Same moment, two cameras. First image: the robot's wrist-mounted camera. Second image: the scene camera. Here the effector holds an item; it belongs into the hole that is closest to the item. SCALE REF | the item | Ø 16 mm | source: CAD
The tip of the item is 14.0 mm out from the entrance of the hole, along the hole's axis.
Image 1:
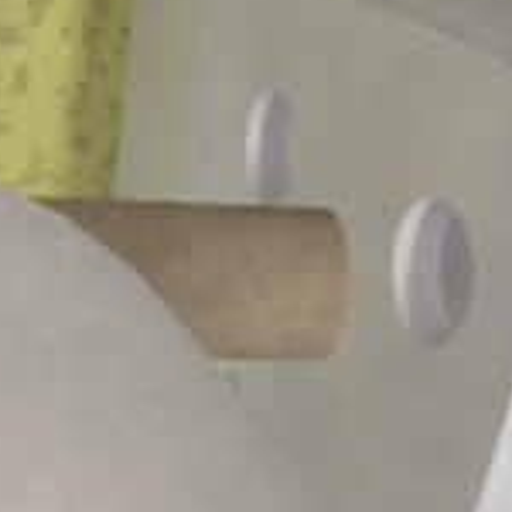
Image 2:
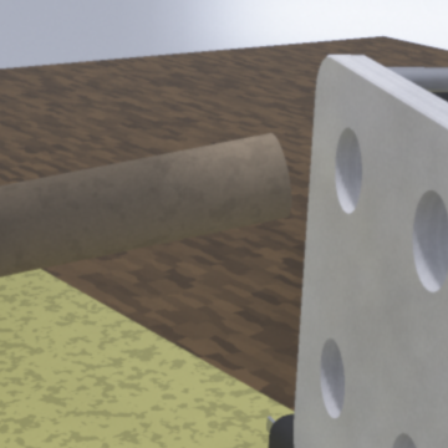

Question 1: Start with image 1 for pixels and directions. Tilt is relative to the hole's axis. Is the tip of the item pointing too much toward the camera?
Yes

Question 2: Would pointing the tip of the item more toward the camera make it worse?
Yes

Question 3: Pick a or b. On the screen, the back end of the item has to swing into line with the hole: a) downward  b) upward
a

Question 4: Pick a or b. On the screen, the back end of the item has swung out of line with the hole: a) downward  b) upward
b

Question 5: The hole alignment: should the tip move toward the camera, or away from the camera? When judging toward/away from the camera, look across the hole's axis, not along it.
toward

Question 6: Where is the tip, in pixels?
[322, 284]

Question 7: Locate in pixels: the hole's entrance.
[431, 272]

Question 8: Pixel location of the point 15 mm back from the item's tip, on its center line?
[189, 280]

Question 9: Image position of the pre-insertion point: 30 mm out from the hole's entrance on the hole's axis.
[191, 279]

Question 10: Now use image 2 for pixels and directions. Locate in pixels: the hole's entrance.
[348, 170]

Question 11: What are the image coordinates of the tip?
[278, 175]

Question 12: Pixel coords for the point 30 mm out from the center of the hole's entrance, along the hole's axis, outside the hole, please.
[193, 173]

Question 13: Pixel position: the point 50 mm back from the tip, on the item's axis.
[12, 229]

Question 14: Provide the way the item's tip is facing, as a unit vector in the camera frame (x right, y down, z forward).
[0.96, -0.21, 0.19]

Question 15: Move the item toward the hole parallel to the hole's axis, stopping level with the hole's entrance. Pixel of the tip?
[349, 174]

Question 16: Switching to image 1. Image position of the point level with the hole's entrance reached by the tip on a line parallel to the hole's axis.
[427, 280]
